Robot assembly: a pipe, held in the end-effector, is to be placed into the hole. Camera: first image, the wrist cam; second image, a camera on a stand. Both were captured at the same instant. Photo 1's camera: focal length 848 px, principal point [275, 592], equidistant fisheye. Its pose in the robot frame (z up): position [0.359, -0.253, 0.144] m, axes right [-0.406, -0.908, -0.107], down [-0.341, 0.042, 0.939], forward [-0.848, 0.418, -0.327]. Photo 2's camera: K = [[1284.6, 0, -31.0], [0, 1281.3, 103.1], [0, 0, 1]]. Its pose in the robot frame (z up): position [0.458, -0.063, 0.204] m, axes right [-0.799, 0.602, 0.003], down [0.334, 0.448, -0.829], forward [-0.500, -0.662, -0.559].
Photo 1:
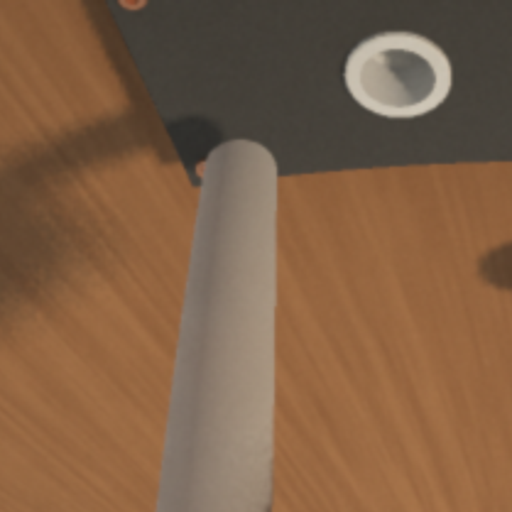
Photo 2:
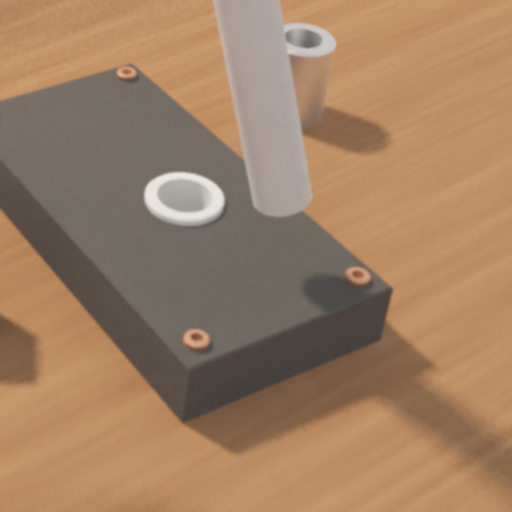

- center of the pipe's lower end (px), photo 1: [240, 171]
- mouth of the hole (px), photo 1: [397, 78]
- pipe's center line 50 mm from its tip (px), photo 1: [225, 354]
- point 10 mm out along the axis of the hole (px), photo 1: [396, 112]
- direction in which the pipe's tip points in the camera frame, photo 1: [0.01, -0.83, 0.56]
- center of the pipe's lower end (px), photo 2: [282, 198]
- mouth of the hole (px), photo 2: [184, 195]
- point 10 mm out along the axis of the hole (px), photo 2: [188, 161]
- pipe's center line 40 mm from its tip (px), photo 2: [253, 40]
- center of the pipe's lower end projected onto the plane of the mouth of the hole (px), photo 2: [271, 258]
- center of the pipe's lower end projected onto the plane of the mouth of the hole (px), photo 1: [252, 112]
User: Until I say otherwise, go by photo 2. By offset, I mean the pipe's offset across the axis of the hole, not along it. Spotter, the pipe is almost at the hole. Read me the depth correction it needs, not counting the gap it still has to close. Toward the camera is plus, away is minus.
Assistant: -18 mm
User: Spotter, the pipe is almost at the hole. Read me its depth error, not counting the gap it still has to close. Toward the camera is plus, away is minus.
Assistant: +18 mm
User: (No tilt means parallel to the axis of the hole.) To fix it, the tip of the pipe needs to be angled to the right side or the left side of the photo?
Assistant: It needs to be angled to the left side.
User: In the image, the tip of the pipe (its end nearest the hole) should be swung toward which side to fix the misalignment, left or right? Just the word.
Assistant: left
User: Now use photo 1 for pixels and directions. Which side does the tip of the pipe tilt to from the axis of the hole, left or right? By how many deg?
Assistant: left, 5 degrees
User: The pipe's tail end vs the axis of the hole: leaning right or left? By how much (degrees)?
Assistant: right, 5 degrees
